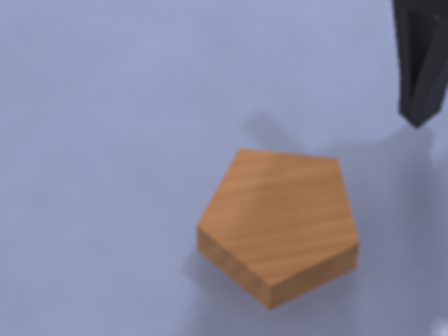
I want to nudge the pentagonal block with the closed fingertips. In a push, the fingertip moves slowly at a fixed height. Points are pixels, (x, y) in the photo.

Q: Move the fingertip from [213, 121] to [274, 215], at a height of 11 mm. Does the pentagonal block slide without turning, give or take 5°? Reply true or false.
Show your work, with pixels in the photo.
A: In the photo, it goes mostly down.
The center of mass is at [280, 224].
The push's line passes through the center of mass.
Pushing down, through the center of mass, slides it with almost no turn.
Answer: true
